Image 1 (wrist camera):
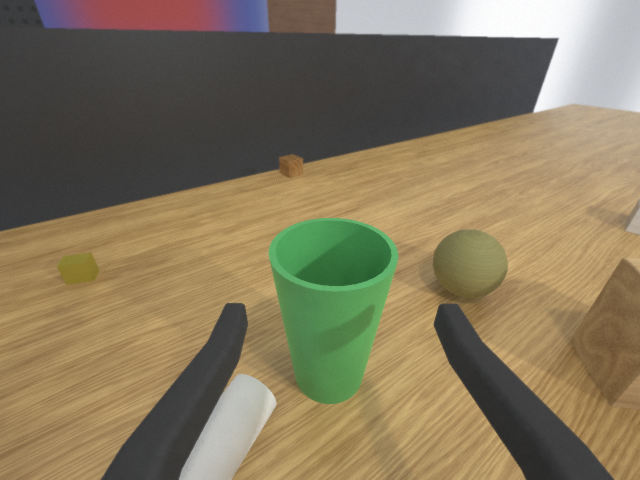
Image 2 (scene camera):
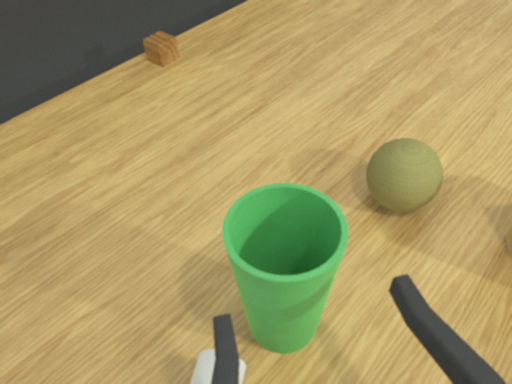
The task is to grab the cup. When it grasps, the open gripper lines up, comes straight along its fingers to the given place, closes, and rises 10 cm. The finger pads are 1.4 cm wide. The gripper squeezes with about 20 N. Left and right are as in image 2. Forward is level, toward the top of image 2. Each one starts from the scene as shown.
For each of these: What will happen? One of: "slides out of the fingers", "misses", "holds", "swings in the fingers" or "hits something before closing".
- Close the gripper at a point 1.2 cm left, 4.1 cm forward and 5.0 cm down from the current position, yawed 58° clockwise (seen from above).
holds
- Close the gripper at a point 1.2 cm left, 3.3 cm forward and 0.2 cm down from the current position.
holds
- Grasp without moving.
misses
